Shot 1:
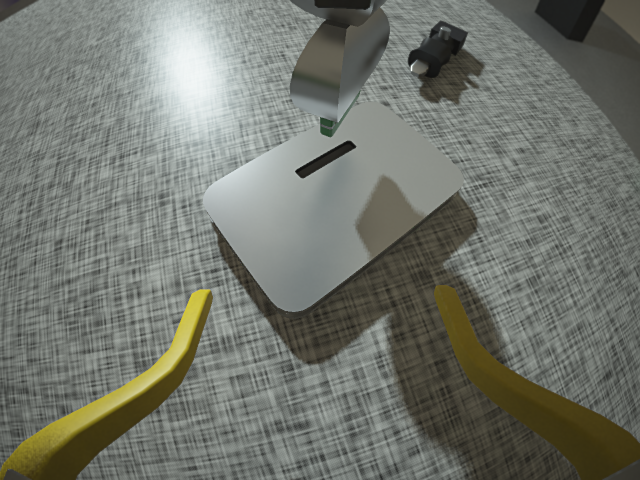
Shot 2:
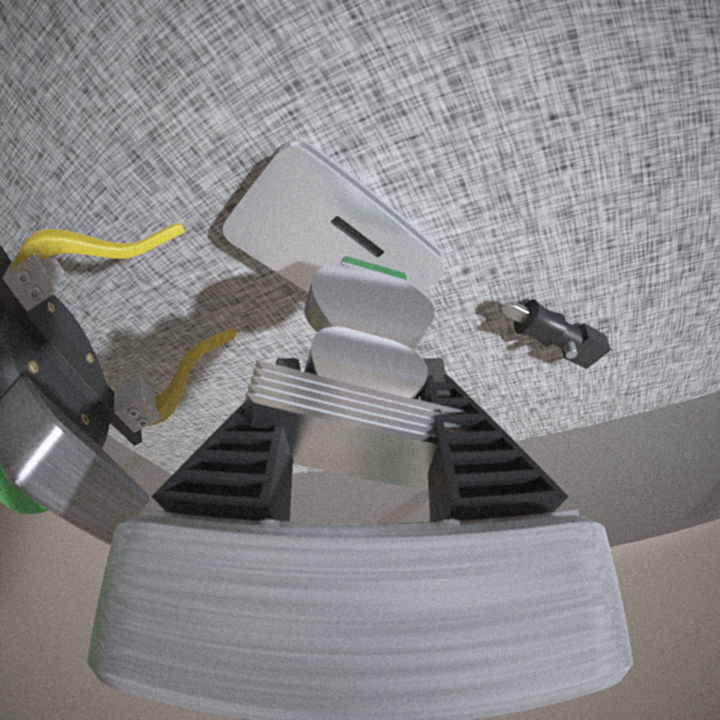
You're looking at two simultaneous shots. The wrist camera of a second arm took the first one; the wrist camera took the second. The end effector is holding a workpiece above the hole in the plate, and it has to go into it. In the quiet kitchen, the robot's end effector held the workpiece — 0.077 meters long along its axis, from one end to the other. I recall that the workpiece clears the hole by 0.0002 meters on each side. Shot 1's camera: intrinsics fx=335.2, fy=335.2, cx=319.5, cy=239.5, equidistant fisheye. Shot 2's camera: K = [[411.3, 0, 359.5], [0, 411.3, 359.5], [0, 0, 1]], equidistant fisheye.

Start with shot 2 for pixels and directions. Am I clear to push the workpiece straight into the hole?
Not yet. Roll the workpiece 26° clockwise, as seen from its back end. Shift the workpiece 8 mm left and 2 mm towards the camera. Then push it straight in.

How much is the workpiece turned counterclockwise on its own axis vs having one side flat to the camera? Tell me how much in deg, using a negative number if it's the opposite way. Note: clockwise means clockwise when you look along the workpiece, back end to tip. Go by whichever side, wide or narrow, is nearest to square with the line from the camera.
-12

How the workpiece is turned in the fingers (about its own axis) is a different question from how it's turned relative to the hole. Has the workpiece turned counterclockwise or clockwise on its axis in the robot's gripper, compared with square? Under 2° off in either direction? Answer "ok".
Clockwise
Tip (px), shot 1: [340, 113]
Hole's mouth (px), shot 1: [326, 158]
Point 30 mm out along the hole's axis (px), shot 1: [332, 95]
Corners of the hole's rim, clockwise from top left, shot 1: [293, 170], [349, 139], [357, 146], [302, 179]
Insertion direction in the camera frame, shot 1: [-0.04, 0.45, 0.89]
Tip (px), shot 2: [374, 268]
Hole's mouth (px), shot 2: [358, 237]
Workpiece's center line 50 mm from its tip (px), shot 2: [361, 371]
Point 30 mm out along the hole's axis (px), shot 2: [350, 285]
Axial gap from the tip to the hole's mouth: 16 mm
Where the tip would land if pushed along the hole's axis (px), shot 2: [376, 243]
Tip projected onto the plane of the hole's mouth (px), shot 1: [337, 144]
